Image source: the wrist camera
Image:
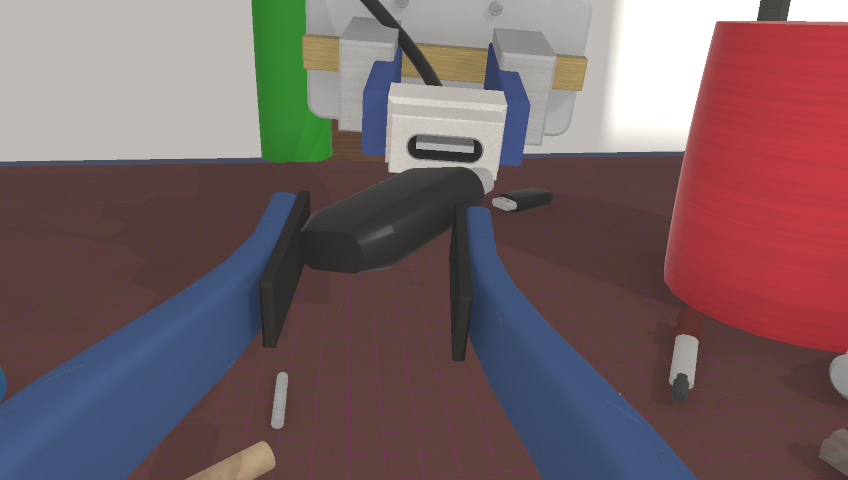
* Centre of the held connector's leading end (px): [460, 180]
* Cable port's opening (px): [445, 148]
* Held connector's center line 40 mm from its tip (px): [346, 242]
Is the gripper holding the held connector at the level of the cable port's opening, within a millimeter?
No
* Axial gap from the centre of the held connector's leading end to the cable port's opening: 16.5 mm
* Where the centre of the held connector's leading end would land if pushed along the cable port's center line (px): [458, 153]
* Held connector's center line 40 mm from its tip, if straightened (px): [466, 274]
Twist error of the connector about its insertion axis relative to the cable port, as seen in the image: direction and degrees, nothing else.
counterclockwise 19°
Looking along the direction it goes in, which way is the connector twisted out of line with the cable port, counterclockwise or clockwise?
It's twisted 19° counterclockwise out of line.
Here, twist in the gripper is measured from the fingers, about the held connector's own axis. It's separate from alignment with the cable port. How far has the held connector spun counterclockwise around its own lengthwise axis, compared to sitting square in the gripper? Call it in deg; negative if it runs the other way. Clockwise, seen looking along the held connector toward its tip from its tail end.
18
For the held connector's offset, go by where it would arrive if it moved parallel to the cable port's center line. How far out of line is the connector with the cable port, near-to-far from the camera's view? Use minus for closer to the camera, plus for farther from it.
+1.4 mm
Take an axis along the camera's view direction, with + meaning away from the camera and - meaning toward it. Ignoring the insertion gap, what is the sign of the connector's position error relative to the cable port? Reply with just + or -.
+
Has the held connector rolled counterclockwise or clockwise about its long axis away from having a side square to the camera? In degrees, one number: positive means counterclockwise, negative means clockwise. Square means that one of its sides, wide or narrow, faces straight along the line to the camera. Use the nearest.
-23
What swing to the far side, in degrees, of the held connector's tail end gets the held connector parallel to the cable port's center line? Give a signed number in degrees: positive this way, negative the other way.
6
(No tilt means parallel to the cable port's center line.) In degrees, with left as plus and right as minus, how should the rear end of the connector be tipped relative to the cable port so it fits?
-33°
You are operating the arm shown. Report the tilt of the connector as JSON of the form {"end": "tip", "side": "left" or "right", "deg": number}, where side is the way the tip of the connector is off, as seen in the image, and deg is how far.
{"end": "tip", "side": "right", "deg": 33}
